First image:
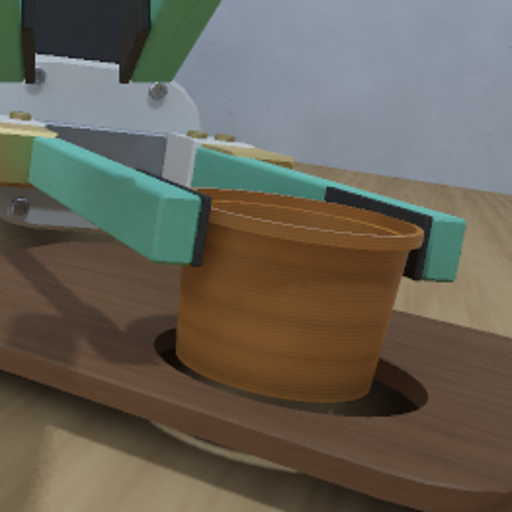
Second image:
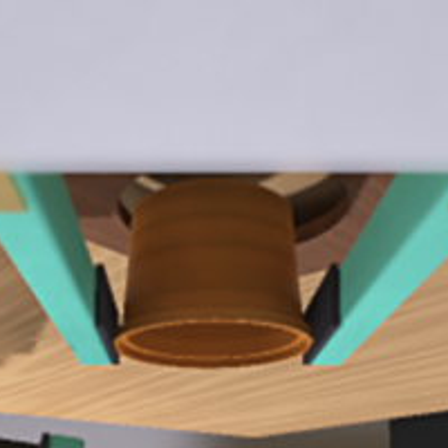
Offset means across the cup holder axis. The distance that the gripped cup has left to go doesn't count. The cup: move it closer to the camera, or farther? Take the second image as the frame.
Closer
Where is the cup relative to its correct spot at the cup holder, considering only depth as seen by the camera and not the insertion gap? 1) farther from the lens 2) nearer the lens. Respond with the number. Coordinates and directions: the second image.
1
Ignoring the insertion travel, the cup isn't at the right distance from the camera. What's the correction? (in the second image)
Bring it closer to the camera.
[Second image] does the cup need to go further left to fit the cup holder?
no
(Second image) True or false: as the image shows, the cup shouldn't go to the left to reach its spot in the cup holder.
True
